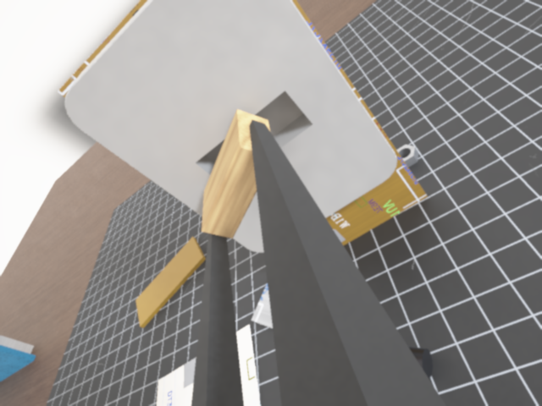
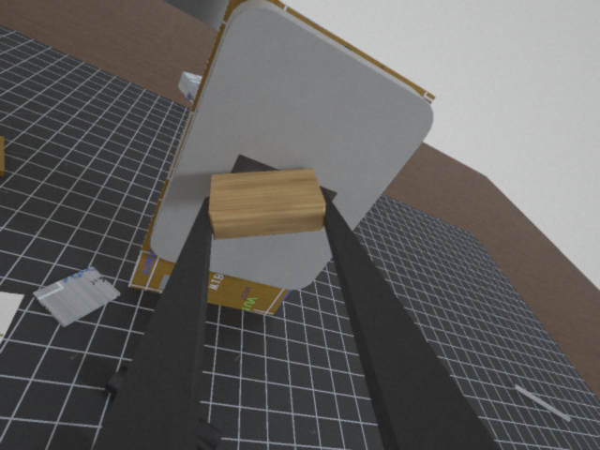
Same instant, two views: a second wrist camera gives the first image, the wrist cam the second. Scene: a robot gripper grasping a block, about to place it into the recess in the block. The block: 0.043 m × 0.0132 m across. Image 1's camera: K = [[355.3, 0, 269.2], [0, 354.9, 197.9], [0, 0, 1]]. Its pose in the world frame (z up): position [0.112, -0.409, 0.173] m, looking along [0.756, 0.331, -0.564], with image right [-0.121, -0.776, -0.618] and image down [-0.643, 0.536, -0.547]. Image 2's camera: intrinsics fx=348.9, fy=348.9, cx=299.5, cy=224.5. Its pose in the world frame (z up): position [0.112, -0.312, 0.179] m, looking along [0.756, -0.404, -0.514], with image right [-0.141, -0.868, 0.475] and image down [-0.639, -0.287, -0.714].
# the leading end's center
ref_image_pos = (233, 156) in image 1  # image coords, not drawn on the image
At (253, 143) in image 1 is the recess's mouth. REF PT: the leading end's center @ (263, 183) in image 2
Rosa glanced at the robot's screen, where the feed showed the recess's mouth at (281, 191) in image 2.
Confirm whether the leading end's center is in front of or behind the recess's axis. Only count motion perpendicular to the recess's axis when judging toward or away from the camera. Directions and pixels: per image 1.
Behind

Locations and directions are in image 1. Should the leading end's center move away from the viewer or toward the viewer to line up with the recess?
Toward

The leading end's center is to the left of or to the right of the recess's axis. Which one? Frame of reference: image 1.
Left

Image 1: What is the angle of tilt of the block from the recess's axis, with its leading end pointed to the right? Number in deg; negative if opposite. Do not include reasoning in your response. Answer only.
1

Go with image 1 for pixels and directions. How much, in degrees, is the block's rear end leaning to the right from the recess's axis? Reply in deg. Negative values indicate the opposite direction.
-1

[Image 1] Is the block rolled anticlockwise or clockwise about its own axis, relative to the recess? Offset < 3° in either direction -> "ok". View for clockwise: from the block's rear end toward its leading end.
Anticlockwise

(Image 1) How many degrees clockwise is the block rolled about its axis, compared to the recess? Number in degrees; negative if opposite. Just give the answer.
-28

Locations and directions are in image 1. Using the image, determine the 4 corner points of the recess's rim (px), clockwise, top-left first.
(195, 162), (285, 90), (312, 124), (226, 188)

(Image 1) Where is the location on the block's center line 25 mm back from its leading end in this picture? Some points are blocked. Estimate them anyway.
(235, 192)

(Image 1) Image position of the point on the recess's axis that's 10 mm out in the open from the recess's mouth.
(255, 156)

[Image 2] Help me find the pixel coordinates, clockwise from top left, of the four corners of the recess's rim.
(239, 153), (338, 192), (316, 222), (221, 190)

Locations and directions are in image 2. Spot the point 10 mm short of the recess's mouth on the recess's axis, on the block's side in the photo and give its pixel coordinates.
(284, 204)

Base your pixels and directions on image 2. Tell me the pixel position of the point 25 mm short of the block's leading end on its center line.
(268, 218)

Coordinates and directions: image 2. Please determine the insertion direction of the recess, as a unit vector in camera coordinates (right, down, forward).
[-0.14, -0.64, 0.76]

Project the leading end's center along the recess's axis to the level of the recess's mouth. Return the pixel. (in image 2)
(263, 181)

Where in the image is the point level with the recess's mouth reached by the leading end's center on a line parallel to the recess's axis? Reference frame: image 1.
(233, 154)
